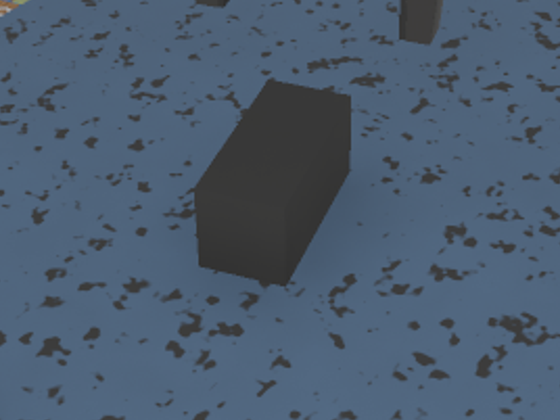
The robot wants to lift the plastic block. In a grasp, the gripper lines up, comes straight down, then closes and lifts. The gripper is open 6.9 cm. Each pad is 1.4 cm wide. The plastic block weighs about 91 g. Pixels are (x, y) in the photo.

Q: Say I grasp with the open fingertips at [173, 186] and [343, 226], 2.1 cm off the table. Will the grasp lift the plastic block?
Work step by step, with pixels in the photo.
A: Way in: clear.
The fingers overlap it by 1.7 cm from their tips.
Width at the pads: 3.5 cm
Once gripped, the pads press on it head-on.
Weight: about 91 g
Center of mass: [276, 179], 2.0 cm horizontally from the middle of where it's gripped
The pads can hold that.
Answer: Yes.
